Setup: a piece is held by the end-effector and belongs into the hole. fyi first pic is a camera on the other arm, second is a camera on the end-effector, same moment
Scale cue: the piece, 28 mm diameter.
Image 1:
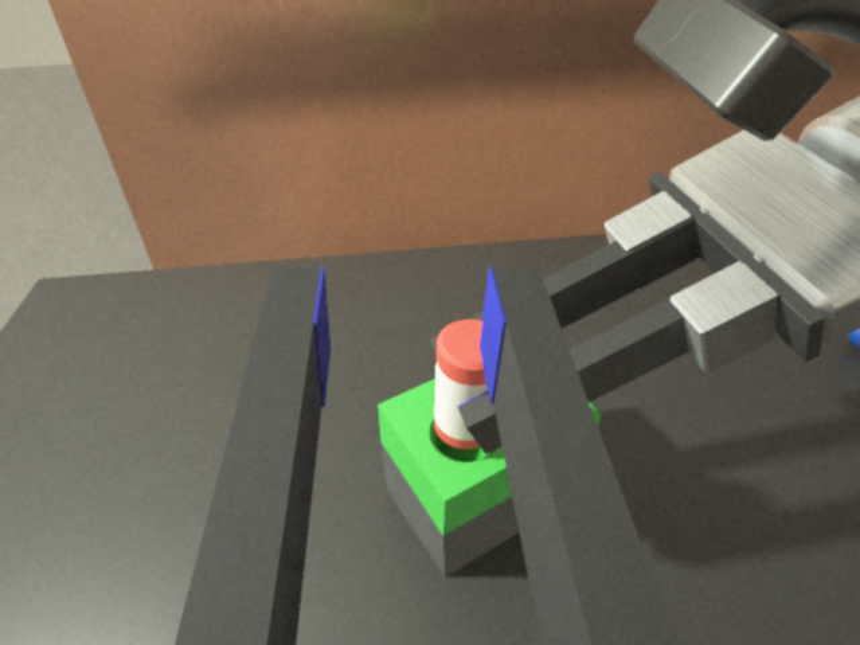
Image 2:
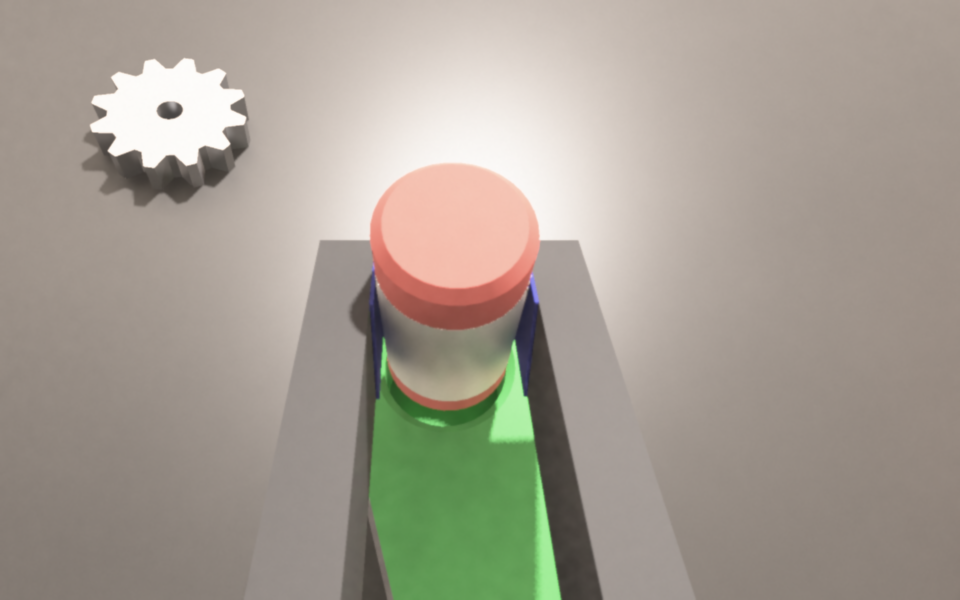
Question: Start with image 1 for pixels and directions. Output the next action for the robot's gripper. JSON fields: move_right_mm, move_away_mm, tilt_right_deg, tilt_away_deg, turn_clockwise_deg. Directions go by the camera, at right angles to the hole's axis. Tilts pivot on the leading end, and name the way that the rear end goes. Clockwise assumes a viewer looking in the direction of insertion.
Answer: {"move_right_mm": 0.3, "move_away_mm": -0.2, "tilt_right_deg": 0, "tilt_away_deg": 0, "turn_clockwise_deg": 0}
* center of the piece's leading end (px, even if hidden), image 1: [464, 425]
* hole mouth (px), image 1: [465, 432]
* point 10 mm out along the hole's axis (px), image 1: [466, 419]
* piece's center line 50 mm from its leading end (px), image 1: [471, 349]
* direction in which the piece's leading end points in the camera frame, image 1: [-0.02, 0.73, 0.69]
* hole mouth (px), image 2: [446, 364]
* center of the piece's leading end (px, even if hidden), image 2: [447, 355]
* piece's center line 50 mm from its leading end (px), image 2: [454, 241]
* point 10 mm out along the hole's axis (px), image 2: [447, 347]
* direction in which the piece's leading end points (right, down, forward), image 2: [-0.06, 0.46, 0.89]
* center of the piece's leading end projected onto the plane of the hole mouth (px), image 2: [447, 363]
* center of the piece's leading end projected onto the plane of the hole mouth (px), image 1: [464, 432]
